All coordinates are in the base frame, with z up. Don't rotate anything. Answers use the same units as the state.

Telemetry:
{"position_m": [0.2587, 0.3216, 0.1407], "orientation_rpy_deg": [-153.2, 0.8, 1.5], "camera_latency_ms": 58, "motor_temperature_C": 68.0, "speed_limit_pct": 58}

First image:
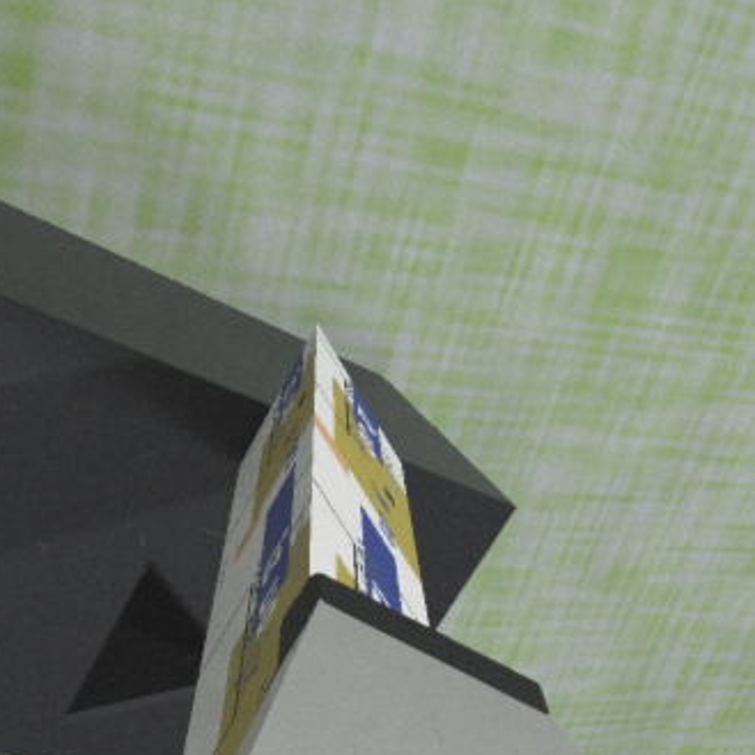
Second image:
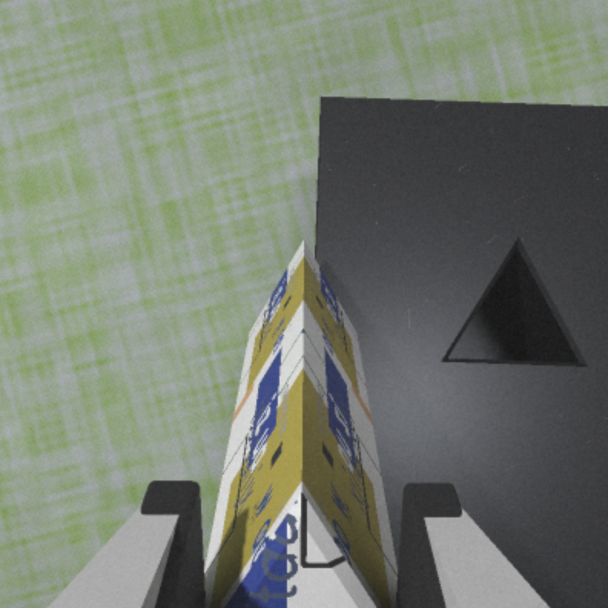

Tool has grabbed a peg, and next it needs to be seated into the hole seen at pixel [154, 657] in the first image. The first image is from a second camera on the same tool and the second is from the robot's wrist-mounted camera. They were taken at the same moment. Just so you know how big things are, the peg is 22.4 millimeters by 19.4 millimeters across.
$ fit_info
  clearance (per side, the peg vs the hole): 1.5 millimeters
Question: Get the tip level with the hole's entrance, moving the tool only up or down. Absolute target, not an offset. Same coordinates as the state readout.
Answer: [0.2587, 0.3216, 0.1380]
